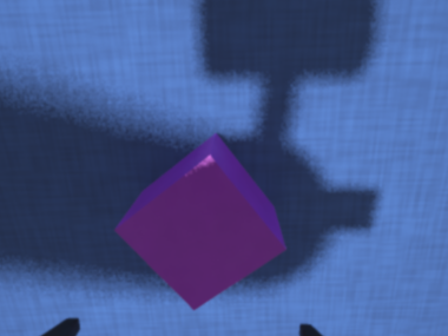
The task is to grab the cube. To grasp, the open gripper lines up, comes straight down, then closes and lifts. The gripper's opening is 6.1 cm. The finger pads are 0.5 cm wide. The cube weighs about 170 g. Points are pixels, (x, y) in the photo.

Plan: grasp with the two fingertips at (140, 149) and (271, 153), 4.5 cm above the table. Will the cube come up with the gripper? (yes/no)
no
